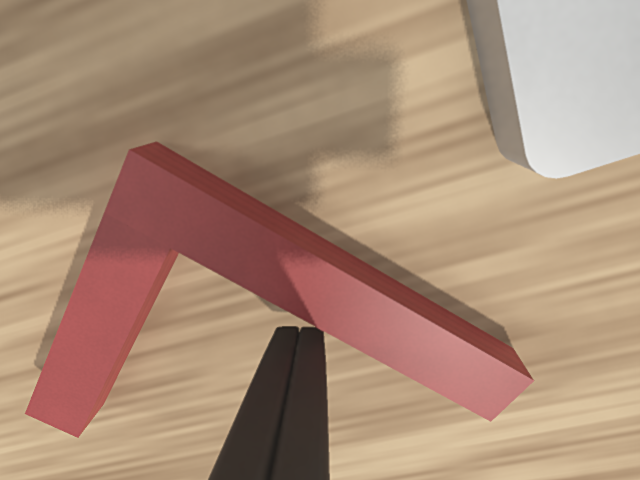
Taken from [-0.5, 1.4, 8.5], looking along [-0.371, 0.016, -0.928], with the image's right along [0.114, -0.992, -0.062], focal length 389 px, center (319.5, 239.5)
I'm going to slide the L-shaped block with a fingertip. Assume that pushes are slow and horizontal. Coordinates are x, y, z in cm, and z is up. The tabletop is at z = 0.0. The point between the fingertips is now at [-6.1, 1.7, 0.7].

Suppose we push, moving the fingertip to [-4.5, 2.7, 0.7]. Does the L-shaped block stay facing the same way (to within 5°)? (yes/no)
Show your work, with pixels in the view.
The push goes from [300, 333] to [267, 267].
In the view, it goes mostly up.
The center of mass is at [236, 303].
The push's line passes right of the center of mass.
Pushing up, right of the center of mass, turns it counterclockwise.
Answer: no
